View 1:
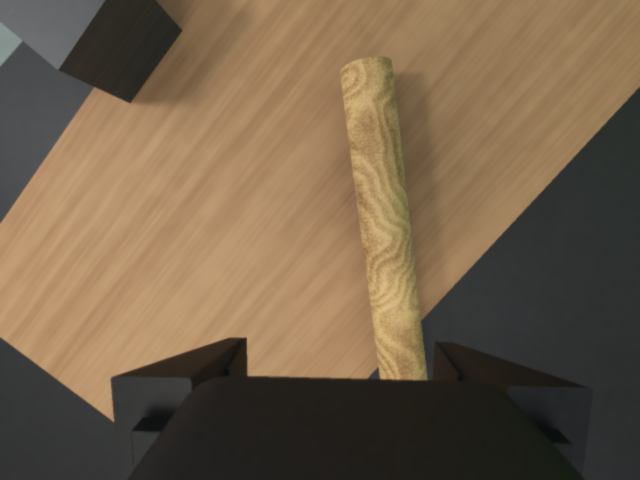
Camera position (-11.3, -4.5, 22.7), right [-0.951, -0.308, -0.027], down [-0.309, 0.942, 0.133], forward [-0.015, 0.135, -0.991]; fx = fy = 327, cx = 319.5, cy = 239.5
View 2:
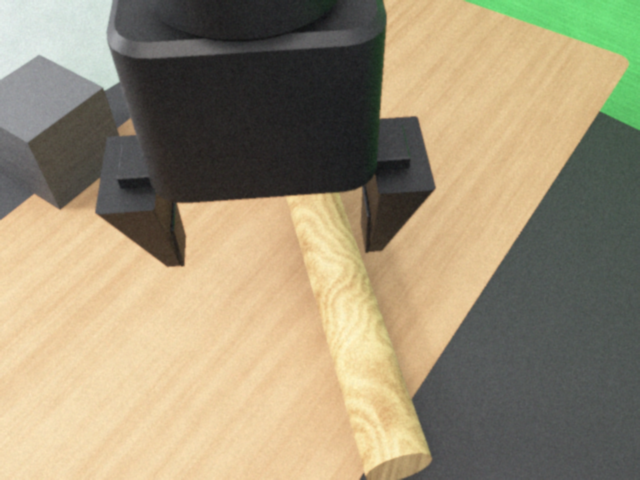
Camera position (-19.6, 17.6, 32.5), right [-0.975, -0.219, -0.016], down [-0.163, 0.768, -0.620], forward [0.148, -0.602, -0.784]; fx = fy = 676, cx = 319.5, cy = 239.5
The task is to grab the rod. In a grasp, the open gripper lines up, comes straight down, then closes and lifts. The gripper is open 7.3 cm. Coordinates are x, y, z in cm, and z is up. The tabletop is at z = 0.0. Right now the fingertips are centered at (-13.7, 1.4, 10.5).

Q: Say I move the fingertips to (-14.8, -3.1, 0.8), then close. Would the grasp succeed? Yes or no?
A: Yes

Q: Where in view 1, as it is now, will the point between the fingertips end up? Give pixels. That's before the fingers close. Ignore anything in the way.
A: (372, 231)

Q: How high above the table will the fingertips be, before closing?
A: 0.8 cm

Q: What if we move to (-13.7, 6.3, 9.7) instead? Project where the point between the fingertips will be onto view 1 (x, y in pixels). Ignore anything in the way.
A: (303, 449)

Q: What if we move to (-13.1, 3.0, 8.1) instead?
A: (316, 360)
